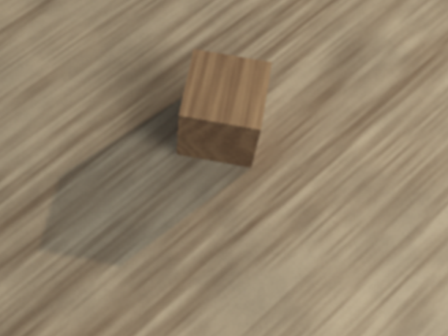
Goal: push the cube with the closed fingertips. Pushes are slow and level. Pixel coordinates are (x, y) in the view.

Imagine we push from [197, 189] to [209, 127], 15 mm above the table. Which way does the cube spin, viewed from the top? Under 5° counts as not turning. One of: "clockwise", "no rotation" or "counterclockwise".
clockwise
